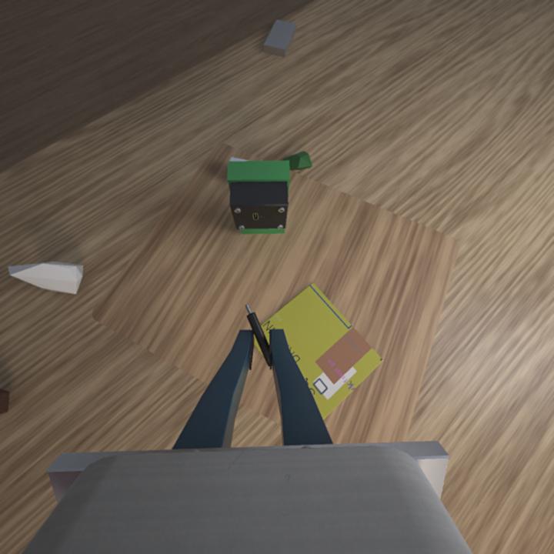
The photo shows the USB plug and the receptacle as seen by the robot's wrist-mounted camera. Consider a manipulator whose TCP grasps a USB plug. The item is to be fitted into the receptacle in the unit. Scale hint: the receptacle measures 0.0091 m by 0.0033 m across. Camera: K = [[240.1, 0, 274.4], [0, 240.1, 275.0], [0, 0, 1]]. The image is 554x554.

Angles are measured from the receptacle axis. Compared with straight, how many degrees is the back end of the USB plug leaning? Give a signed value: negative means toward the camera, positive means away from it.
+9.8°
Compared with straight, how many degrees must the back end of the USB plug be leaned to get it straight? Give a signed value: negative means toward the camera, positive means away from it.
-9.8°
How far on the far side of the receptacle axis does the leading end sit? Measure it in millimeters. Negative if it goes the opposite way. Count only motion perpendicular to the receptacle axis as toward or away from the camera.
-7.5
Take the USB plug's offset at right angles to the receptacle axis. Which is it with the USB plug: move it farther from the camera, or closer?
Move it farther from the camera, 7.5 mm.
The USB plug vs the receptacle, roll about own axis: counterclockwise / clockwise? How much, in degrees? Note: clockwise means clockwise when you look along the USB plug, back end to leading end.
Hard to tell from this view: somewhere between 5.0° clockwise and 35.0° counterclockwise. A closer look or another angle would help.
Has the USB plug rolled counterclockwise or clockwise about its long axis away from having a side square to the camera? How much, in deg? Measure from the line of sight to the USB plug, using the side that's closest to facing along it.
Unclear from this view: somewhere between 15.0° clockwise and 25.0° counterclockwise. A closer look or another angle would help.
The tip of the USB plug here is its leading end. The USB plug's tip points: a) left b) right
a
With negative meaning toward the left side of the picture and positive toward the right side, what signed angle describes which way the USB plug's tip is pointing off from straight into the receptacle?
-23.7°
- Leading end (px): (246, 304)
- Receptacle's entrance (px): (255, 216)
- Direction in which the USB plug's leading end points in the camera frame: [-0.41, -0.91, 0.09]
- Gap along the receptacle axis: 77.1 mm
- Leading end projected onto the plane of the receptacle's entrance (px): (247, 211)
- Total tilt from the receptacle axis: 25.5°
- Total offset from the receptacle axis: 9.9 mm
